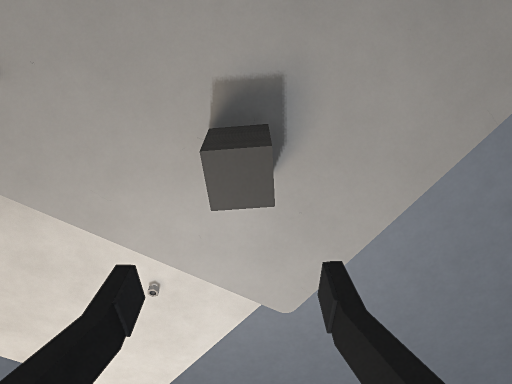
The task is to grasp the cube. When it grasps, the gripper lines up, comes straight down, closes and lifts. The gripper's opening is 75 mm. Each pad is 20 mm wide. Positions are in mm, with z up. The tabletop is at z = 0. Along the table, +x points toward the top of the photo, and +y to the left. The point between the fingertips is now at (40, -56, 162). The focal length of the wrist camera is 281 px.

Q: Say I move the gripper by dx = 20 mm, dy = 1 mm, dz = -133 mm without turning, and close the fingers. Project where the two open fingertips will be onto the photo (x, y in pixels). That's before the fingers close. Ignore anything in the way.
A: (191, 131) and (286, 130)

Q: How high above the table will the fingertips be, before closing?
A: 28 mm

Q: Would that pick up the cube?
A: Yes.
